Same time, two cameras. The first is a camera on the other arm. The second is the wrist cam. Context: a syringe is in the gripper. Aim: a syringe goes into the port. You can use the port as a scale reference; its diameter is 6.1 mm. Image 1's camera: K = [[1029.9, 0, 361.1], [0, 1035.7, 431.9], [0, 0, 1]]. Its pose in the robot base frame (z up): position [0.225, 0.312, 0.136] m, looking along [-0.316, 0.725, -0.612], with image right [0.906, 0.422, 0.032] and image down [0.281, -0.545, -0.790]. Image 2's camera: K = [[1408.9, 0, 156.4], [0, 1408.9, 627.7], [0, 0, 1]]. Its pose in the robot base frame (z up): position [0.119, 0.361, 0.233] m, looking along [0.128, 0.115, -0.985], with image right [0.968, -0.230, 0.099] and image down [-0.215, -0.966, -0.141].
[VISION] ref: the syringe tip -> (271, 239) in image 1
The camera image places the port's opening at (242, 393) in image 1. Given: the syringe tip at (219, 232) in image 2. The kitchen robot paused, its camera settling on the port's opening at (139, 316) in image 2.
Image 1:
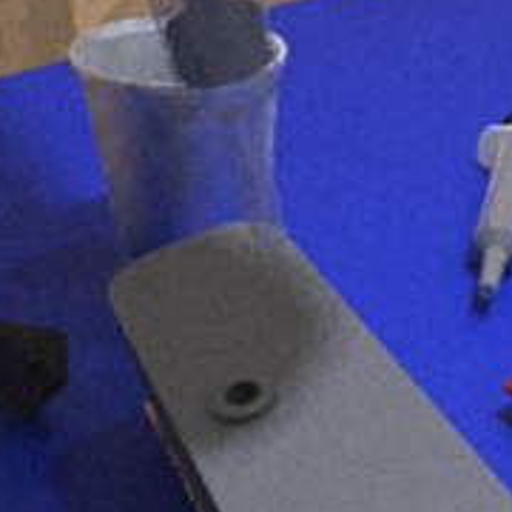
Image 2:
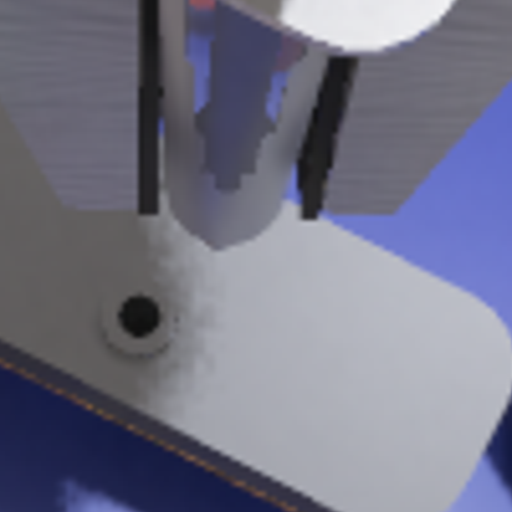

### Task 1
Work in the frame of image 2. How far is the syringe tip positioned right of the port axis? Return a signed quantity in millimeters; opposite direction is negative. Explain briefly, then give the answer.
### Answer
Tip at (219, 232), port at (139, 316)
Gap along the axis ≈ 28.5 mm
Pushed straight in, it lands at (210, 277)
Its miss has a component of 70.5 px right
Scale that way ≈ 6.93 px/mm
Offset = 70.5 / 6.93 = 10.2 mm
=> 10.2
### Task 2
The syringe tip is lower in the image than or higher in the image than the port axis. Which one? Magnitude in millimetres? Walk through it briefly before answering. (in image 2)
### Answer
Tip at (219, 232), port at (139, 316)
Gap along the axis ≈ 28.5 mm
Pushed straight in, it lands at (210, 277)
Its miss has a component of 38.9 px up in the image
Scale that way ≈ 7.0 px/mm
Offset = 38.9 / 7.0 = 5.6 mm
=> higher, 5.6 mm
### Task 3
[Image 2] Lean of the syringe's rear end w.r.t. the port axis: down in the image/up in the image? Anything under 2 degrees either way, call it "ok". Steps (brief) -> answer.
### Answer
Tip at (219, 232)
50 mm back along its center line: (237, 101)
If it were straight, that would be at (246, 102)
The difference has a component of 0.7 px up in the image
At about 11.48 px/mm, that's 0.7 / 11.48 = 0.1 mm
Its rear end leans asin(0.1 / 50) = 0° that way
=> ok
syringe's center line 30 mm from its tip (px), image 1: (214, 29)
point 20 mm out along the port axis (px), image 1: (210, 292)
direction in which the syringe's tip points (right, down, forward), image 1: [0.17, 0.73, 0.66]
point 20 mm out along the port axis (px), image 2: (138, 290)
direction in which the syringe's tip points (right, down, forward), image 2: [0.01, -0.05, 1.00]
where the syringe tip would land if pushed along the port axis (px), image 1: (311, 391)
